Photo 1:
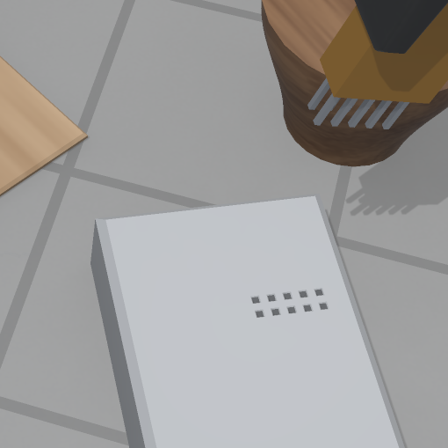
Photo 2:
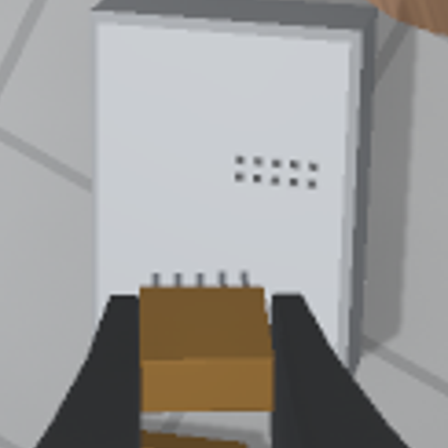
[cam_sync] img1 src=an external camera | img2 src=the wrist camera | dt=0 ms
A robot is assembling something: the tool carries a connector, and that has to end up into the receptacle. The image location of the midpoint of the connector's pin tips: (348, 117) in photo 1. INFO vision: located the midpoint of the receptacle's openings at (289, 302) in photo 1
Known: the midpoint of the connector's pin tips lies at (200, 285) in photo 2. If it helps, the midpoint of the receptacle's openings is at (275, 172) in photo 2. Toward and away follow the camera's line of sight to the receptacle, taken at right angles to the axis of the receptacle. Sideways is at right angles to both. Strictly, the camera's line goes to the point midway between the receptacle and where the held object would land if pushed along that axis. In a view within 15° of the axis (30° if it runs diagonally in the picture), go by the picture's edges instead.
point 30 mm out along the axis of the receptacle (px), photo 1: (329, 187)
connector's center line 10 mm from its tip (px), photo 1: (386, 65)
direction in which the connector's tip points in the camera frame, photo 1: [-0.28, 0.57, 0.77]
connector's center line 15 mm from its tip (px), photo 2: (204, 341)
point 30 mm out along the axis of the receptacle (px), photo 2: (226, 251)
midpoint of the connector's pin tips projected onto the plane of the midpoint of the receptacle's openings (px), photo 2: (276, 164)
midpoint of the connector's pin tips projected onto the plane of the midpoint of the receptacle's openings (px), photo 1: (287, 296)

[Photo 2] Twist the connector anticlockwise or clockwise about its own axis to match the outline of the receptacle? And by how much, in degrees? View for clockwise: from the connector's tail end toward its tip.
1° clockwise

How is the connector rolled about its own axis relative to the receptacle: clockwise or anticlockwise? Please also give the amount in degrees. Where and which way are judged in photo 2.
1° anticlockwise

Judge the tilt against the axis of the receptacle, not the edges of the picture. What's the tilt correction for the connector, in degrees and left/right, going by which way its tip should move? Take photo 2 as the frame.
14° right

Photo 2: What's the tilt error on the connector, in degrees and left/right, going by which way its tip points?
14° left

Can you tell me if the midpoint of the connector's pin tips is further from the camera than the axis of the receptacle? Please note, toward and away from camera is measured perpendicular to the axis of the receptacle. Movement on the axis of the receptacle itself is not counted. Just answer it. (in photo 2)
no

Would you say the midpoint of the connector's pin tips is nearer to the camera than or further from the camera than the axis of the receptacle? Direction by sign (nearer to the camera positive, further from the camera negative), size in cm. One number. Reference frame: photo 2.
0.10

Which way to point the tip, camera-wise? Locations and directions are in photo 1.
Away from the camera.
